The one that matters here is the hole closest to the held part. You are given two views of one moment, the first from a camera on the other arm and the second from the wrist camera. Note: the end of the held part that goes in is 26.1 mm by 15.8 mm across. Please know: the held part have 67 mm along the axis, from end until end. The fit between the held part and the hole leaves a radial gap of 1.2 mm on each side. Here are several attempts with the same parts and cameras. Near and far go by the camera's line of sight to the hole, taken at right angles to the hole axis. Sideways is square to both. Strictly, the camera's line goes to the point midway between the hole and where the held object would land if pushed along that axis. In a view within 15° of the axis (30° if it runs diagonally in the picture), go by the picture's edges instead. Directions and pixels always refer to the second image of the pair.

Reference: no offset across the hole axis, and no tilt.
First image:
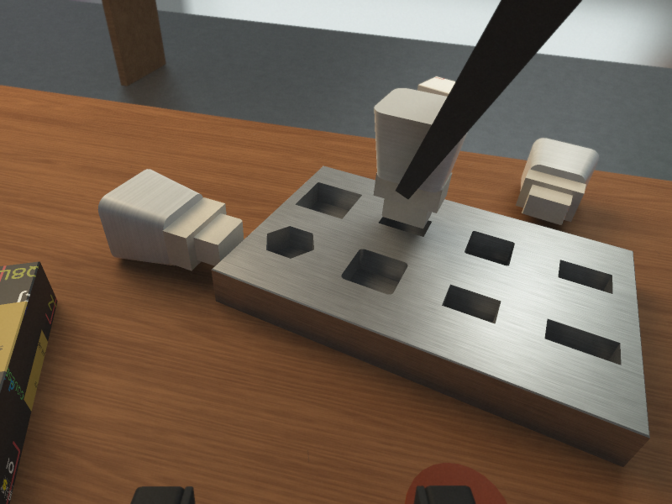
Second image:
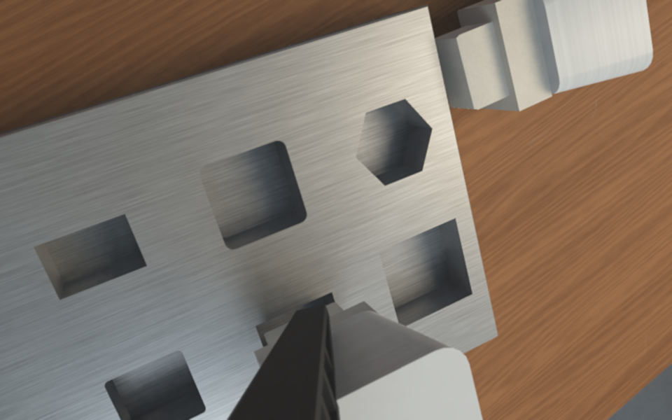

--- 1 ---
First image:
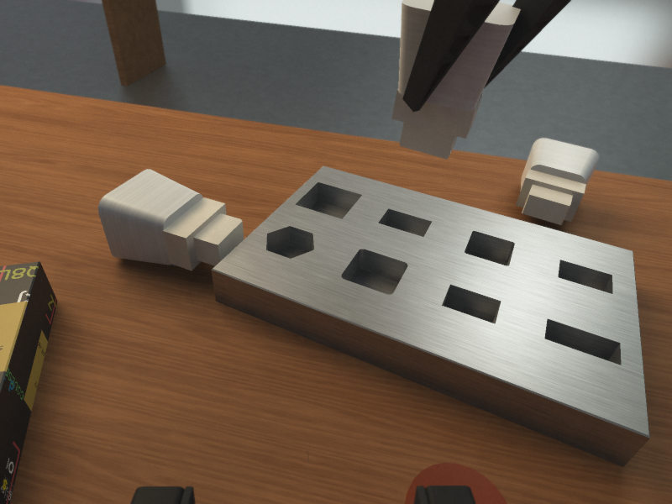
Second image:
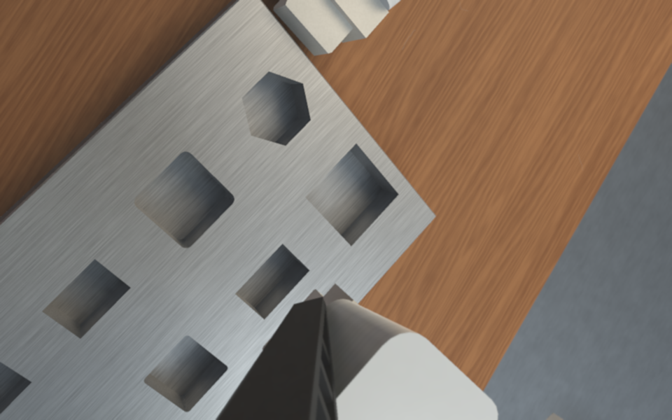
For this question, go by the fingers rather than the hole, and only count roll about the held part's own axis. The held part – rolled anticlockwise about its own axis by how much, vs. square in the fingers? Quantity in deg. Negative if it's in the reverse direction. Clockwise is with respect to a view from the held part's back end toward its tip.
+27
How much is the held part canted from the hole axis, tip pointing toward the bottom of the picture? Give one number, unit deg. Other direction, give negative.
-1
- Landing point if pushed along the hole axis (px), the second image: [258, 283]
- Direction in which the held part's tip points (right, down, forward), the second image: [-0.36, -0.21, 0.91]
